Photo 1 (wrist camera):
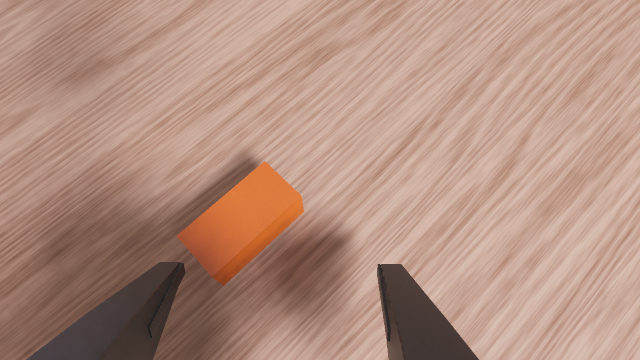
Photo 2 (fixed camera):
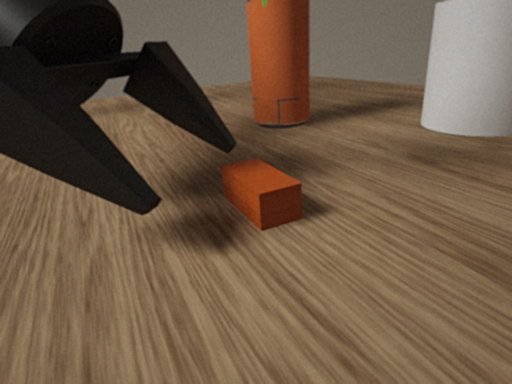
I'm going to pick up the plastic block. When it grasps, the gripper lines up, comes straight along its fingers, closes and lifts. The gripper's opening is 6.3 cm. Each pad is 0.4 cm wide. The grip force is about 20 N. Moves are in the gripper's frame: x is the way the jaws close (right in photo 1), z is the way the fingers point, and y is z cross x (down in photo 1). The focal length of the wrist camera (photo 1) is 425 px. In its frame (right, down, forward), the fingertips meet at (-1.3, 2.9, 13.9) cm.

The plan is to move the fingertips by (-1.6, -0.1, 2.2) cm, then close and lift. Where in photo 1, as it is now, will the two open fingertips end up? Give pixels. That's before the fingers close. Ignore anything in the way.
(161, 227) and (329, 228)

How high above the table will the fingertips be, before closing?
0.9 cm

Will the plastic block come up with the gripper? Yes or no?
Yes
